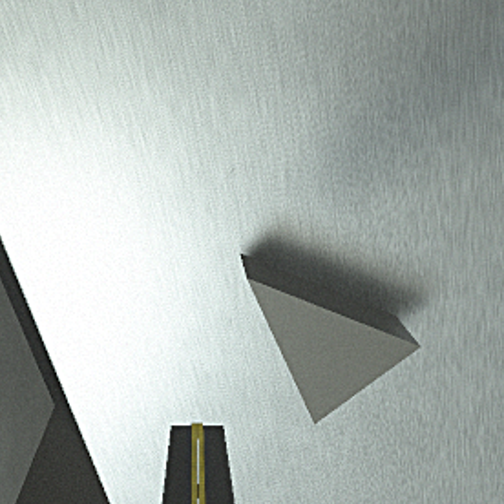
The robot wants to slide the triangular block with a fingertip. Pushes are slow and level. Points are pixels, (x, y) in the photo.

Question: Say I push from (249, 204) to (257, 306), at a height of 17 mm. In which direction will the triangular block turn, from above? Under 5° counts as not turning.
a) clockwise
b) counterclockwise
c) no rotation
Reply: b
